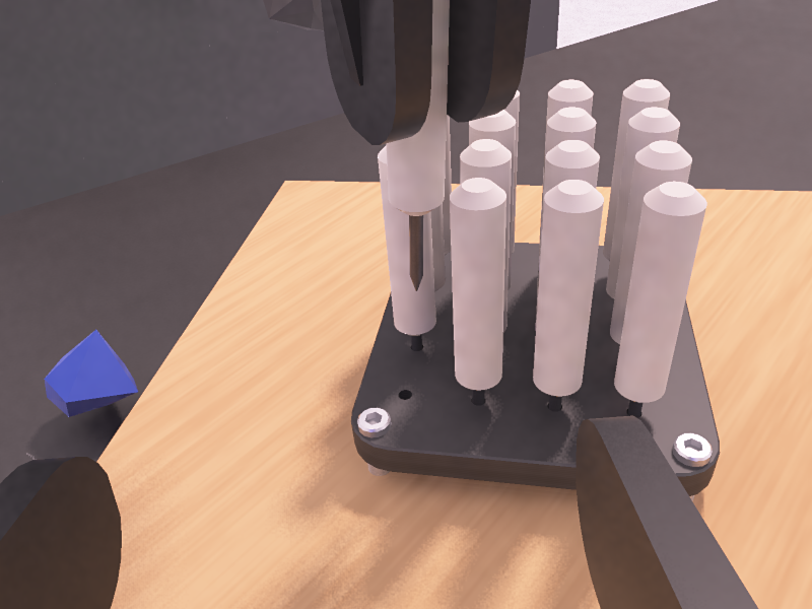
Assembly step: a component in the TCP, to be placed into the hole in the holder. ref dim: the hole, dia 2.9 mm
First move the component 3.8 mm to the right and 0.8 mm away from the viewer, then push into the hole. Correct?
Not yet. That move goes the wrong way. Tilt the component's upper end 3° to the left and 4° away from the viewer, pivoting on its tip. Shift the component 3.8 mm to the left and 0.8 mm away from the viewer. Then slide it straight in.
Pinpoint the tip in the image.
(416, 290)
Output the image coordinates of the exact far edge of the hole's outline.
(404, 389)
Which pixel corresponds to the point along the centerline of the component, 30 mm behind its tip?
(415, 137)
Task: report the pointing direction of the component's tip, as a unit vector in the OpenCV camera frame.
[0.02, 0.76, 0.65]
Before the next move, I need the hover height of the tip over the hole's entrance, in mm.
26.5 mm
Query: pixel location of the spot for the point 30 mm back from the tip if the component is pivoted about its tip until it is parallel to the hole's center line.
(405, 132)
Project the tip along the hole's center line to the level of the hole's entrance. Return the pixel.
(424, 395)
